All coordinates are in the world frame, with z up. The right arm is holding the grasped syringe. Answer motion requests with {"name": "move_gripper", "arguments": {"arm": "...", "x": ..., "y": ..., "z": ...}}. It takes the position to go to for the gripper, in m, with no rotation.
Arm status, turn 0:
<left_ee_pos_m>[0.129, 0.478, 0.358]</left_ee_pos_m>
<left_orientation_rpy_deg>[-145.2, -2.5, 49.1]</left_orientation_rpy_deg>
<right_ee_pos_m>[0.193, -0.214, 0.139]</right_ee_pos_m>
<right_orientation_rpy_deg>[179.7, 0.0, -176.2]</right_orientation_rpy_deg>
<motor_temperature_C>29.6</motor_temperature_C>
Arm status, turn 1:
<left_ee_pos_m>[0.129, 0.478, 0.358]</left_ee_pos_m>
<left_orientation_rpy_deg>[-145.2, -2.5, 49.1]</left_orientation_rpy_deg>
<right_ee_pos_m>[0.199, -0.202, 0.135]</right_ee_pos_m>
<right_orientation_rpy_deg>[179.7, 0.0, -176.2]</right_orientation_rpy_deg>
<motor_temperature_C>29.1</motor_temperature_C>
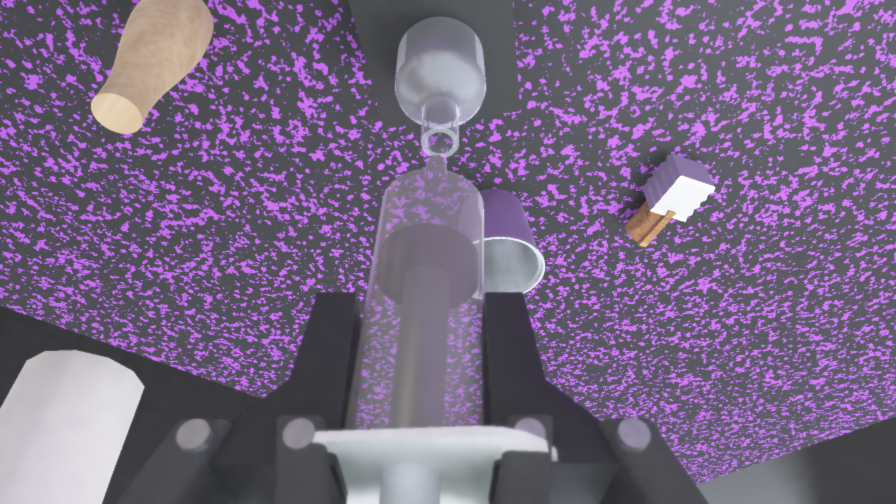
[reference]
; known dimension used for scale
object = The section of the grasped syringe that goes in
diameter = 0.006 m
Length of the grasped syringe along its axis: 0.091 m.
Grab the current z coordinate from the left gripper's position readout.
0.358 m
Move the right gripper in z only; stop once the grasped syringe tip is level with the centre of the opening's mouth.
{"name": "move_gripper", "arguments": {"arm": "right", "x": 0.199, "y": -0.202, "z": 0.124}}
